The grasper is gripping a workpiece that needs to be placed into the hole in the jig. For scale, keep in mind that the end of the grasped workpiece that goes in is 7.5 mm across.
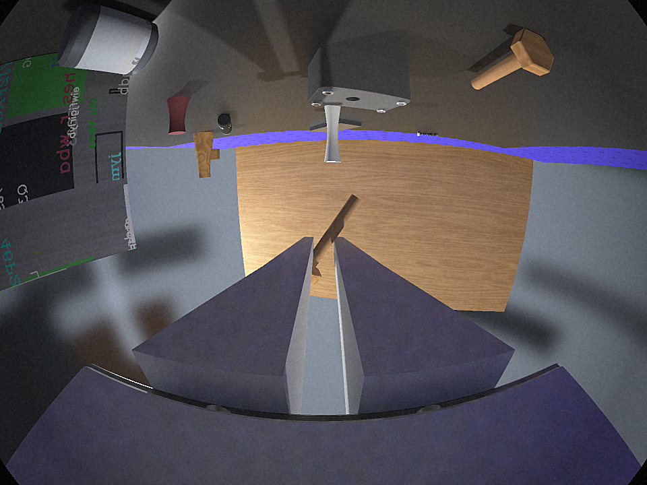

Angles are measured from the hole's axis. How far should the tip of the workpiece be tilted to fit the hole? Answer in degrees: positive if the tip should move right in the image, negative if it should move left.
-33°

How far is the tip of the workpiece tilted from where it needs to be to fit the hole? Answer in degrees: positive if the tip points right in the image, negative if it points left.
+33°

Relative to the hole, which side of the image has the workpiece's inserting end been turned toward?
Right

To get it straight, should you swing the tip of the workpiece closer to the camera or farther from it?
closer

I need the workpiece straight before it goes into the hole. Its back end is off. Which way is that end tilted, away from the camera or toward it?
Toward the camera.

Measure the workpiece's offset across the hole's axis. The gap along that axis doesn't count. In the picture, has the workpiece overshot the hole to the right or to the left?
It has overshot to the right.

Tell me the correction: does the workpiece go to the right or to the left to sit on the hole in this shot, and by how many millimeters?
To the left, 2.7 millimeters

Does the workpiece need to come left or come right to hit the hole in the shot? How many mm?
Left, 2.7 mm
